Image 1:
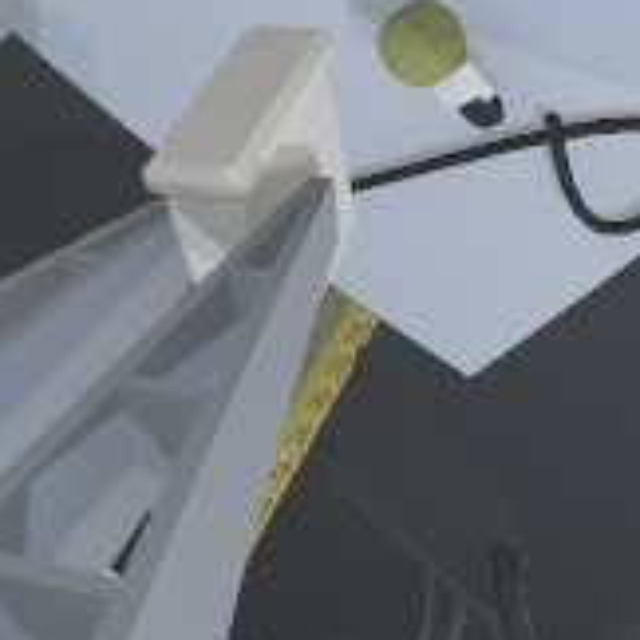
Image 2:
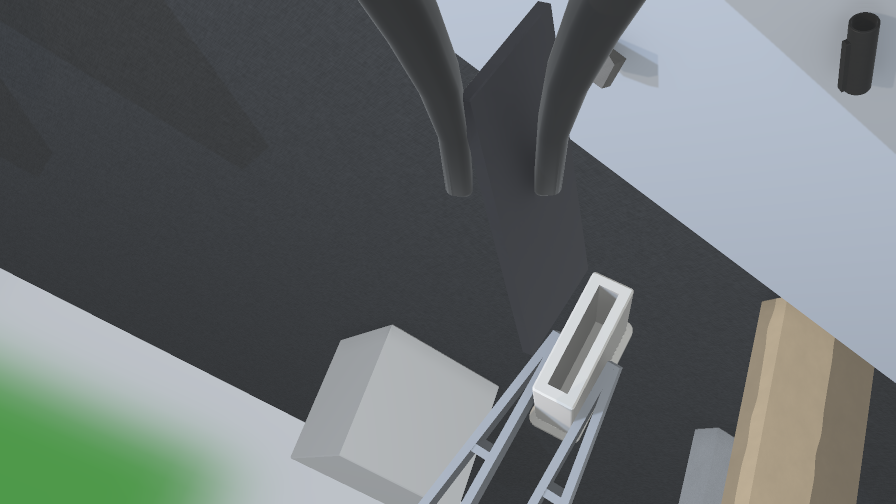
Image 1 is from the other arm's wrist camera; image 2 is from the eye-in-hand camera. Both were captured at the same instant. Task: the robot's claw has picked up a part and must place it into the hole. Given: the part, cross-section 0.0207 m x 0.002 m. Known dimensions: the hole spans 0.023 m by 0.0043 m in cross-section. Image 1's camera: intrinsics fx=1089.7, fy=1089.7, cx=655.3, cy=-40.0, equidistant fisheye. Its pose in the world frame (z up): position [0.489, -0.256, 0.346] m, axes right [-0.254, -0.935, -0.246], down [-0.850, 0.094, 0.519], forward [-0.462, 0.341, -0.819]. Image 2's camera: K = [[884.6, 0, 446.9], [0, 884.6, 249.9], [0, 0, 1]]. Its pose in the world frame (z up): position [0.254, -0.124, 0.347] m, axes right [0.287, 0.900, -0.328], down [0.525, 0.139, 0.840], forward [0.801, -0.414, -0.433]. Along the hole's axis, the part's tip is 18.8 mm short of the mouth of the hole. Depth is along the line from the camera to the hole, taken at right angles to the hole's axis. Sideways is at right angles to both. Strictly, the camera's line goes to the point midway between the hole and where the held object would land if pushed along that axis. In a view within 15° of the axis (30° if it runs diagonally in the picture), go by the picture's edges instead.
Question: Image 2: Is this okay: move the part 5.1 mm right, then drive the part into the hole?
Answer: Not yet. Tilt the part's rear end 6 deg right and 16 deg towards the camera, pivoting on its leading end. Then make that move, and push it straight in.
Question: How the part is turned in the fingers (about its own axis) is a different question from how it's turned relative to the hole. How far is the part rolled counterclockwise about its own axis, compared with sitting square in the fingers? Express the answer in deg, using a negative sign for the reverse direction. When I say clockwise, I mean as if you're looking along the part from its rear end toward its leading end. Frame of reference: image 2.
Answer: -31
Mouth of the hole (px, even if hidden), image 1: (293, 286)
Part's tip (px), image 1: (349, 409)
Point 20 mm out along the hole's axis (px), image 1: (326, 395)
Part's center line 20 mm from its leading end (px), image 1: (413, 477)
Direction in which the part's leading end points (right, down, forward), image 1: [-0.25, -0.77, -0.58]
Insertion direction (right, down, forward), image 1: [-0.02, -0.90, -0.43]
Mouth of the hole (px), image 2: (583, 338)
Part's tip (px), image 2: (556, 310)
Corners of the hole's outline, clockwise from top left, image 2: (599, 285), (619, 294), (567, 394), (547, 383)
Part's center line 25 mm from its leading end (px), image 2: (538, 217)
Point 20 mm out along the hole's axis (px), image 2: (585, 304)
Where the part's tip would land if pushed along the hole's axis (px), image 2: (557, 341)
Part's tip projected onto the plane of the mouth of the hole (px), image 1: (318, 305)
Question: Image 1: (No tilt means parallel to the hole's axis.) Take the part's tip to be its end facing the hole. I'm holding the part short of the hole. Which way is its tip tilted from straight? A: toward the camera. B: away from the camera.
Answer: A
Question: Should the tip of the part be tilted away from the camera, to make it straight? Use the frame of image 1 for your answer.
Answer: Yes
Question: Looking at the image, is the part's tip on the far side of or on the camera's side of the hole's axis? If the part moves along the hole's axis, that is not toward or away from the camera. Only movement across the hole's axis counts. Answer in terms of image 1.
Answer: Camera's side
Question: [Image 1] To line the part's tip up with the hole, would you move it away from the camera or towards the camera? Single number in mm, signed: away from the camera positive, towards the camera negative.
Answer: 4.6
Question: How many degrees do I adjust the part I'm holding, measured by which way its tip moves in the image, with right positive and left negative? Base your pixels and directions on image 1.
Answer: 17°
